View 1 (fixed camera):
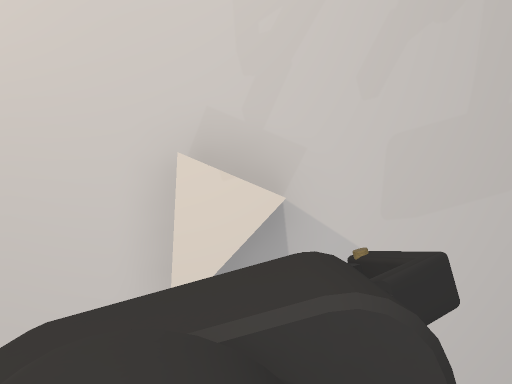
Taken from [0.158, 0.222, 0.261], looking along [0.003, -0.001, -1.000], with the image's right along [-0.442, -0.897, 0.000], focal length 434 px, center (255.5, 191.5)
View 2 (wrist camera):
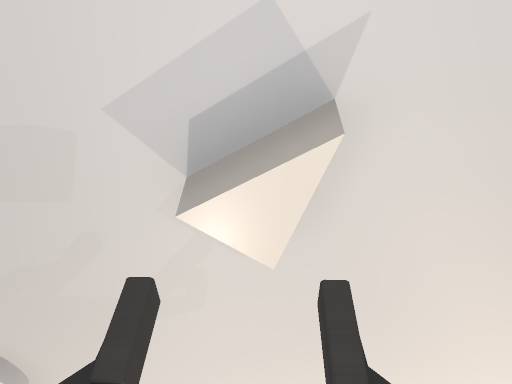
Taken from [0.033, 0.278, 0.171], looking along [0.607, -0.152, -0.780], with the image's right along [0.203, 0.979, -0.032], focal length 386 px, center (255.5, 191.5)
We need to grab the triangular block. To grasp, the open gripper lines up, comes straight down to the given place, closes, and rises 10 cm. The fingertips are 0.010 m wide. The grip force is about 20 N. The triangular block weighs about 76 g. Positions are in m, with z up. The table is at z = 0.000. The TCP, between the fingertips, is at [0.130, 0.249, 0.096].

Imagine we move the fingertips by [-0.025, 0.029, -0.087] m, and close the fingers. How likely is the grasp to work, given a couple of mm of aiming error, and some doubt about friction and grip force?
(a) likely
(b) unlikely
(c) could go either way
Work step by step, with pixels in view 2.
Open fingertips: [244, 88] and [360, 88]
Their height above the table: 0.009 m
Way in: clear.
Between the pads: nothing. They close 0.004 m to the side of it.
Answer: b

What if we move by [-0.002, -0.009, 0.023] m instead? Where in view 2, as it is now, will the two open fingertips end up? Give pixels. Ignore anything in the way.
[104, 356] and [291, 360]

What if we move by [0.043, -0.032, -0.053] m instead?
[153, 262] and [254, 264]

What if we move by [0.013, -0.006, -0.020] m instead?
[167, 269] and [300, 270]

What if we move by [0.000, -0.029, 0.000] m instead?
[75, 298] and [229, 300]

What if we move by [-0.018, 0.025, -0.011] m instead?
[220, 215] and [391, 216]

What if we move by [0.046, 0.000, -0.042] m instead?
[213, 276] and [320, 278]

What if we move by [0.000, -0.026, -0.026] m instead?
[109, 240] and [242, 242]

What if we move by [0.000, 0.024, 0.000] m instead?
[229, 282] and [396, 284]
